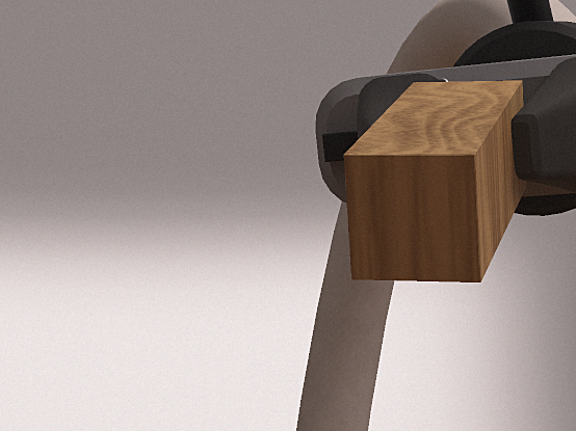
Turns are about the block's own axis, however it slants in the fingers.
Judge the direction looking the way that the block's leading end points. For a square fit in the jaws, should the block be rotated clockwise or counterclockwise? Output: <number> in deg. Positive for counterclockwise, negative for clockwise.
-5
